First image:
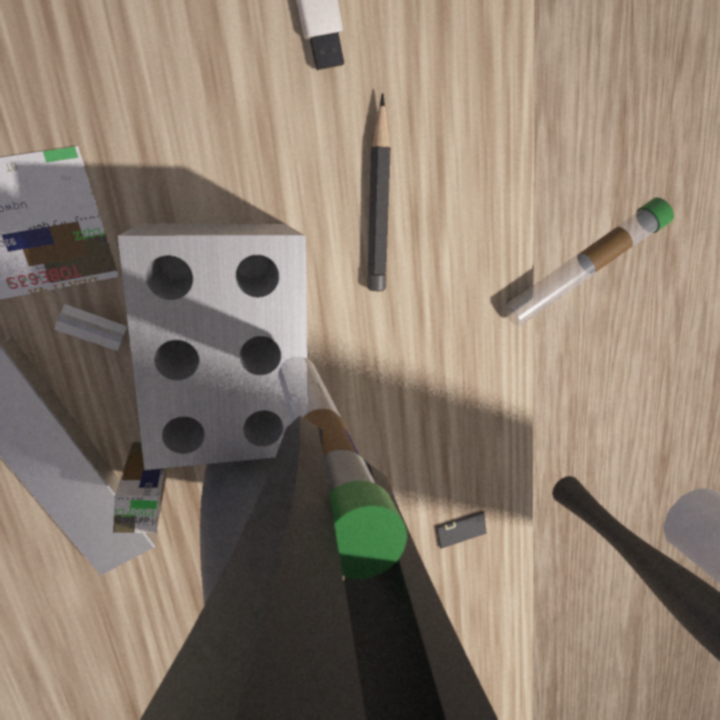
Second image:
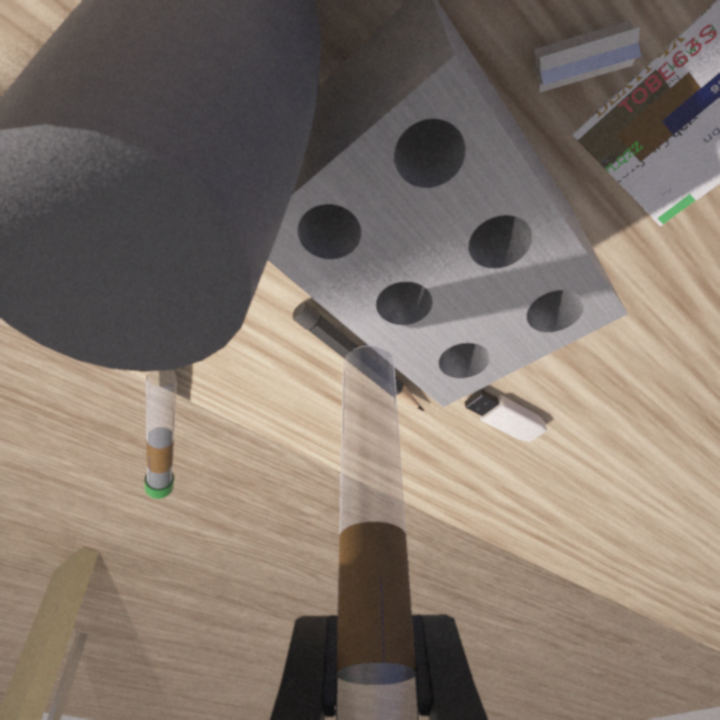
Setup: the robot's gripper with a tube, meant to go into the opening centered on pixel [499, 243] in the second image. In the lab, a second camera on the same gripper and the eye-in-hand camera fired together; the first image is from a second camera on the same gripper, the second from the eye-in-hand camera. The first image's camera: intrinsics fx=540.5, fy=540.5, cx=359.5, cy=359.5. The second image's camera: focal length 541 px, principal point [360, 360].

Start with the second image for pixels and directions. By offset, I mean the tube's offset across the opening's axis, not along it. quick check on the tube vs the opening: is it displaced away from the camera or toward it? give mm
away from the camera, 18.0 mm
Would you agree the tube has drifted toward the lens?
No
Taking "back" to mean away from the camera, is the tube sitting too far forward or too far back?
too far back
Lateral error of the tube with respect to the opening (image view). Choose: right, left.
Left
